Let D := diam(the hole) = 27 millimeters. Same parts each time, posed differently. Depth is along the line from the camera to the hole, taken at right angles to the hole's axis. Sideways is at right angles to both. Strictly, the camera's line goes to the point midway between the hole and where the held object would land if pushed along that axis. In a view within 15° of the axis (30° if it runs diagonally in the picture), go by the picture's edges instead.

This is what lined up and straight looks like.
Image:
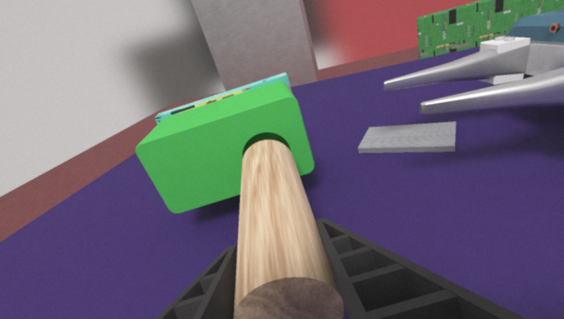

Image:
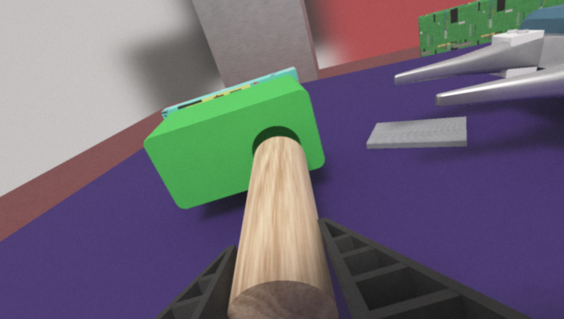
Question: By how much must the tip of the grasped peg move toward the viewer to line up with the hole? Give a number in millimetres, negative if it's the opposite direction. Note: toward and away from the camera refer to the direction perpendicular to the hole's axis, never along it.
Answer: 2
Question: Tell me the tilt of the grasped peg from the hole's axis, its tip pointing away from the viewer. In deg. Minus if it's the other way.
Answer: 0
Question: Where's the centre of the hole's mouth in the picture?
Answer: (276, 149)
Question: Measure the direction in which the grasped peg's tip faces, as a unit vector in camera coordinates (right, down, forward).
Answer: [-0.01, -0.45, 0.89]
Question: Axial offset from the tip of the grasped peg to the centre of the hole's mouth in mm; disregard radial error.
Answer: 10 mm

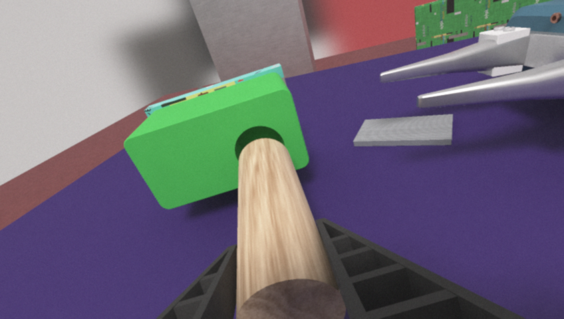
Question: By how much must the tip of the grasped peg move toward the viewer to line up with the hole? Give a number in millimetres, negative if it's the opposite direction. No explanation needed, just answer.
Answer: 3
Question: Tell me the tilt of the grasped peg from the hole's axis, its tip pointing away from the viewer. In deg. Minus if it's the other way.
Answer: 1
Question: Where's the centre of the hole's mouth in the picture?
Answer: (260, 149)
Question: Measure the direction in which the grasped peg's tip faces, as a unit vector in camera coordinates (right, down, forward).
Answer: [-0.12, -0.44, 0.89]
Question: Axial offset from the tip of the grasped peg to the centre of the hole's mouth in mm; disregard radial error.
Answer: 9 mm

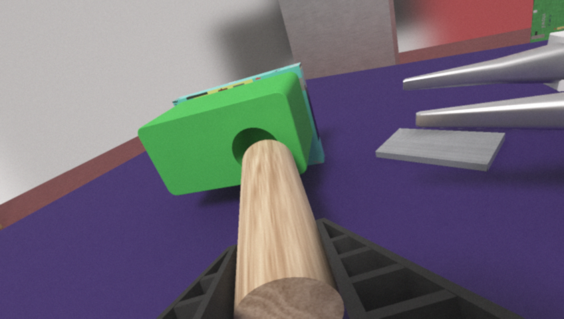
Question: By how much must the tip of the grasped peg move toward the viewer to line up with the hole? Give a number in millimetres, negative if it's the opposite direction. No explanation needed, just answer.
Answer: 0
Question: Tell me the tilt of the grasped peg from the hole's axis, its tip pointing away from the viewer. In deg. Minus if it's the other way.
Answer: 10
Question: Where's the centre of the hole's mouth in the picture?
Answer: (256, 151)
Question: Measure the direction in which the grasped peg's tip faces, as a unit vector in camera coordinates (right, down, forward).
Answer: [-0.10, -0.42, 0.90]
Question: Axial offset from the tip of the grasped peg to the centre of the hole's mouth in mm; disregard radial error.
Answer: 6 mm
